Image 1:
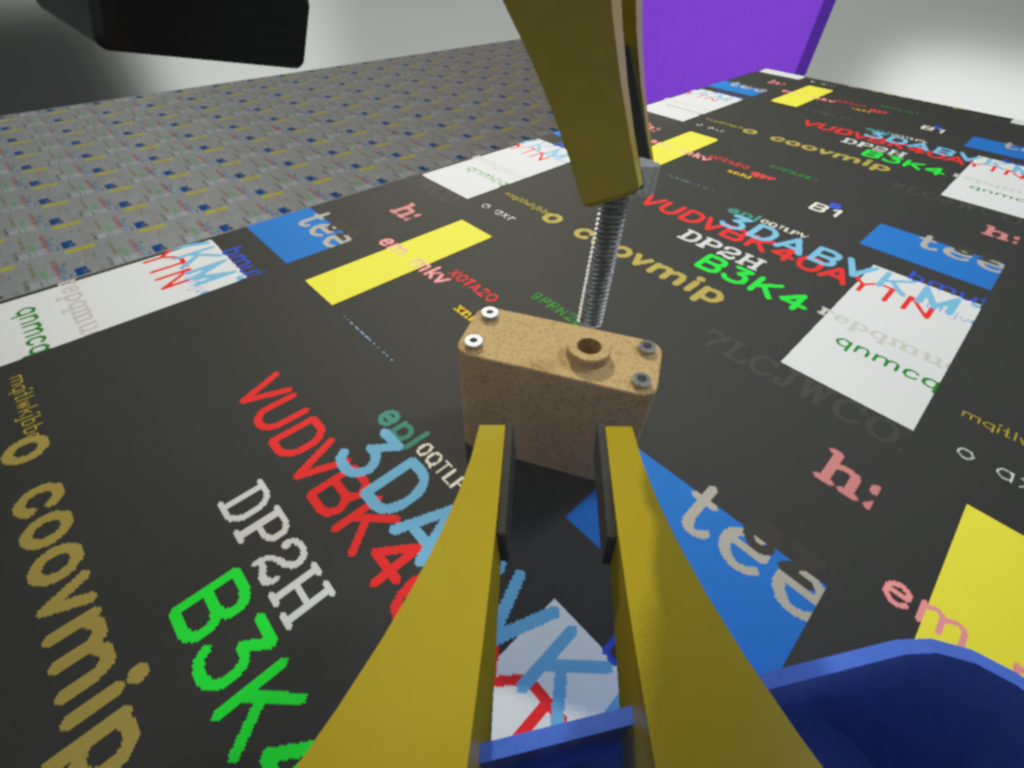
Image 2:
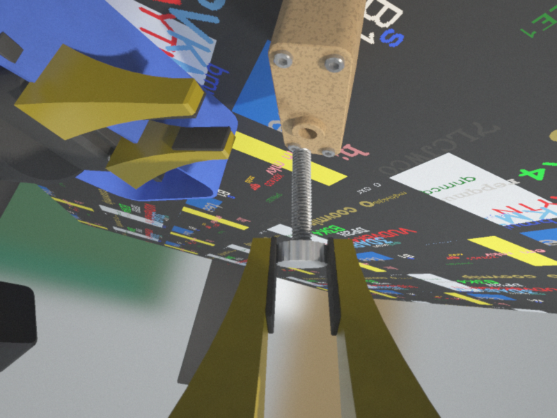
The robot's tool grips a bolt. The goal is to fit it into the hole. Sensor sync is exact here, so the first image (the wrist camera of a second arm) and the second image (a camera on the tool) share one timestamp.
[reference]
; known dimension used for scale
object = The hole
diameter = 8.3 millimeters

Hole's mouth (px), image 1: [589, 346]
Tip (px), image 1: [589, 322]
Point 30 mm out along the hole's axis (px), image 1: [604, 266]
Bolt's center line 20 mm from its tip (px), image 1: [602, 261]
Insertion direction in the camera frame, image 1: [-0.03, 0.70, 0.72]
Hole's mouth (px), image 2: [307, 133]
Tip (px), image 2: [301, 152]
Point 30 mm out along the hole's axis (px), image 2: [293, 197]
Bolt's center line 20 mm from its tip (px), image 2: [301, 196]
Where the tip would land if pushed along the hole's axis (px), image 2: [306, 132]
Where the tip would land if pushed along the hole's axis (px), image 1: [585, 346]

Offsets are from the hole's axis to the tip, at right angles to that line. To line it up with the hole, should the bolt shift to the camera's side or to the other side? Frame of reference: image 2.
the other side

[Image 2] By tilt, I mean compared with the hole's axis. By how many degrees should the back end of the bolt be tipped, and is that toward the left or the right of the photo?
11°, toward the left.

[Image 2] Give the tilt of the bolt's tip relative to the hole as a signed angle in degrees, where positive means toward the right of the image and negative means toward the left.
-11°

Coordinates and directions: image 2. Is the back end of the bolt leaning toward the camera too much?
Yes

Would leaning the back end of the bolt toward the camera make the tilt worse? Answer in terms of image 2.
Yes

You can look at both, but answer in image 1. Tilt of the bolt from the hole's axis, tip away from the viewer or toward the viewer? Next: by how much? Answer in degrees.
11° toward

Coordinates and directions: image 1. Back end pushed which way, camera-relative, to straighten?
Toward the camera.
